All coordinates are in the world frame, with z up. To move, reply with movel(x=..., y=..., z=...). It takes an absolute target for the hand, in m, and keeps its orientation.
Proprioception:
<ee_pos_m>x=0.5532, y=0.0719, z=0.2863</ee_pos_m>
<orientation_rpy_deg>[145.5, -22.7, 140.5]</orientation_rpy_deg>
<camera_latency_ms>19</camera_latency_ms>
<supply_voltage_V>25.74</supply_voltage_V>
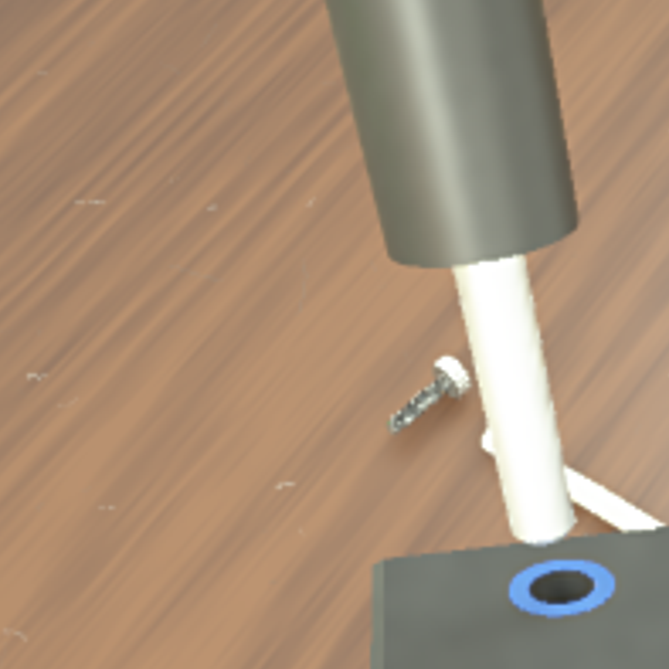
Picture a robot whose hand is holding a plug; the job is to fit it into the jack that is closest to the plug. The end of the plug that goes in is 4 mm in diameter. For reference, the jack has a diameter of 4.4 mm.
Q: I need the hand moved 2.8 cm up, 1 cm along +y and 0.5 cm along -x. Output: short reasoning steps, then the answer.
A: Now at x=0.5532, y=0.0719, z=0.2863
Move by x=-0.0050, y=0.0100, z=0.0280
x: 0.5532 - 0.0050 = 0.5482
y: 0.0719 + 0.0100 = 0.0819
z: 0.2863 + 0.0280 = 0.3143
Final answer: movel(x=0.5482, y=0.0819, z=0.3143)
